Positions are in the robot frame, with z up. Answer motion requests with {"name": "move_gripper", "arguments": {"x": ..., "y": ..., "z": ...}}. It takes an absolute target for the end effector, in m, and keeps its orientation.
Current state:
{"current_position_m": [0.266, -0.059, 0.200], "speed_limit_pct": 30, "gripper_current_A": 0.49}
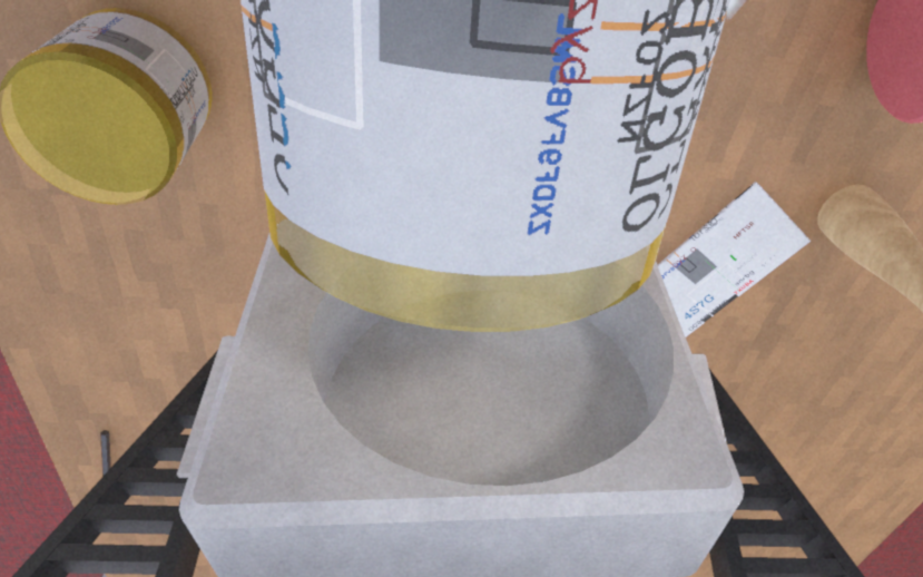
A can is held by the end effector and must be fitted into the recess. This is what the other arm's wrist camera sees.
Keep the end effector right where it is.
{"name": "move_gripper", "arguments": {"x": 0.266, "y": -0.059, "z": 0.200}}
